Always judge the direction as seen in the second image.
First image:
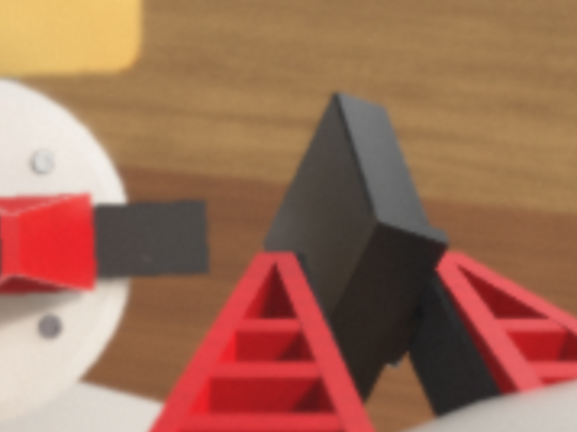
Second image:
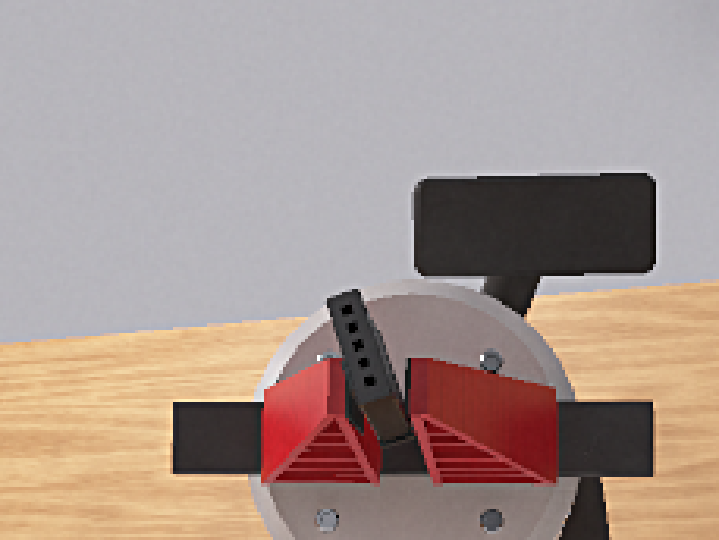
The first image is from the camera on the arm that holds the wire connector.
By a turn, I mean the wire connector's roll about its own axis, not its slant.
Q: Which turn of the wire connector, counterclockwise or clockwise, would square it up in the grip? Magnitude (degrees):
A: Clockwise, 19°
